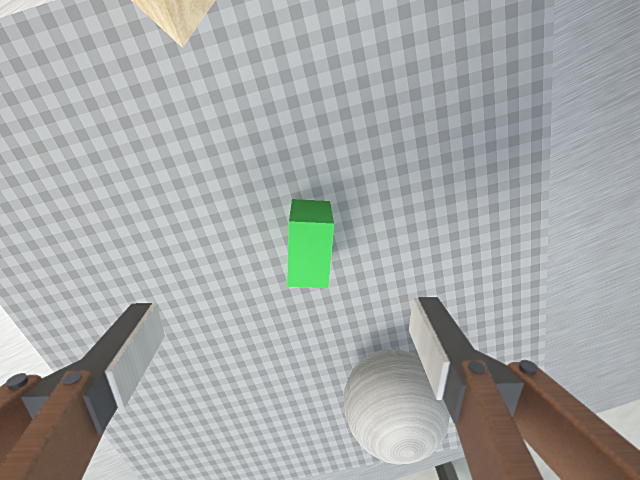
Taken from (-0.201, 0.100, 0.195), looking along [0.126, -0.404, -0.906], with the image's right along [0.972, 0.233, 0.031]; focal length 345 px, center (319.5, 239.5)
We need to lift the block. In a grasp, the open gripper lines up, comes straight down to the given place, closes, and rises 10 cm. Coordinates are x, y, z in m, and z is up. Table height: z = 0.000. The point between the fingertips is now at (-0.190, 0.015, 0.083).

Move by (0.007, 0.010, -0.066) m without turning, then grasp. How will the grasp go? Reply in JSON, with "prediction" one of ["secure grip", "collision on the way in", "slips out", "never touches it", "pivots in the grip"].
{"prediction": "secure grip"}

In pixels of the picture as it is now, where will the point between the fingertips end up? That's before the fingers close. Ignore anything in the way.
(309, 232)

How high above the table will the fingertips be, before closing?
0.018 m

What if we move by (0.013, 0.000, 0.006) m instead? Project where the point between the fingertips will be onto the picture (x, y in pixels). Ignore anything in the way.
(319, 332)

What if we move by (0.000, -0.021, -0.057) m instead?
(285, 283)
